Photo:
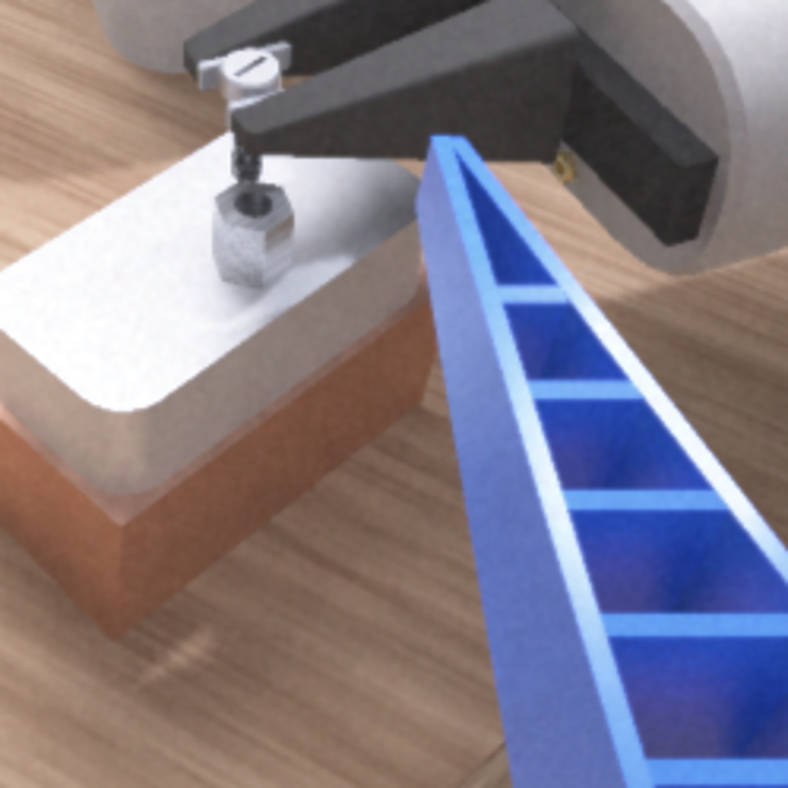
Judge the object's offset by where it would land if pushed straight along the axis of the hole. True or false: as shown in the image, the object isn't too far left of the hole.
False
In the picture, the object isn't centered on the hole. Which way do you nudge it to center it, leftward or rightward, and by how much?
Rightward, 1.4 mm
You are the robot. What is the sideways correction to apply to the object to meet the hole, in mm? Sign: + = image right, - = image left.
+1.4 mm
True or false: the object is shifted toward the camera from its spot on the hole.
False
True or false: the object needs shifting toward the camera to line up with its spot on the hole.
True
